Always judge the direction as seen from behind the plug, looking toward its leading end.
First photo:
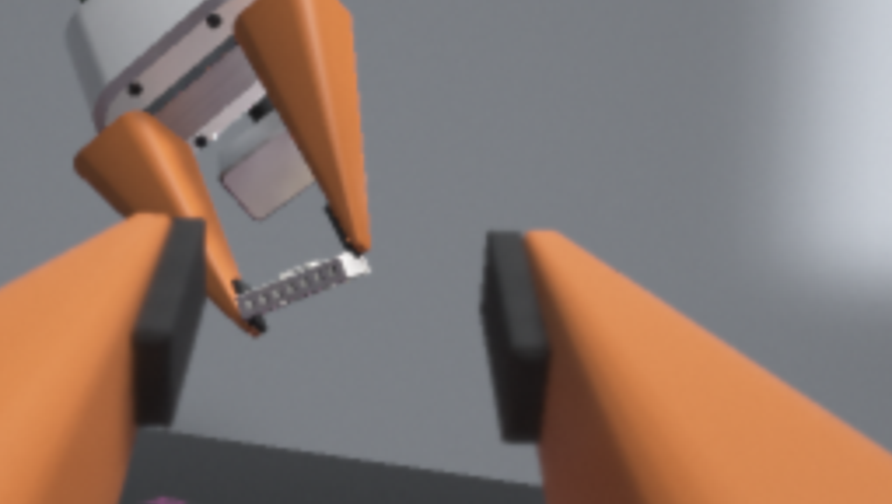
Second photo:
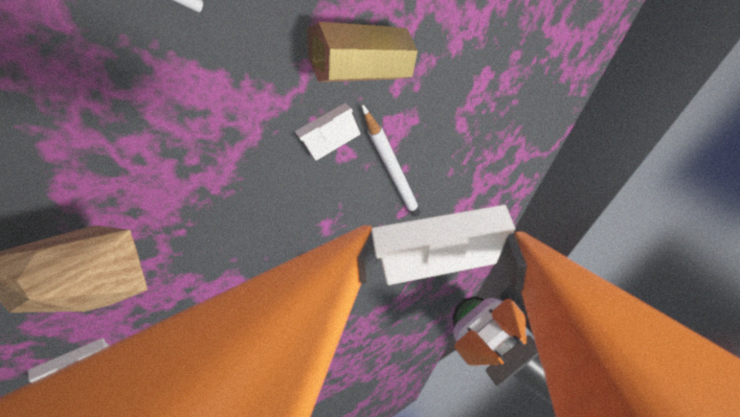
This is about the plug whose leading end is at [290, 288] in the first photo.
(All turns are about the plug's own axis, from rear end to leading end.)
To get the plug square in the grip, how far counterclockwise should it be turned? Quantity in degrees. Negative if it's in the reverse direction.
-15.8

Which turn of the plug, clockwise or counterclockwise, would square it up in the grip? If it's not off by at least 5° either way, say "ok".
clockwise
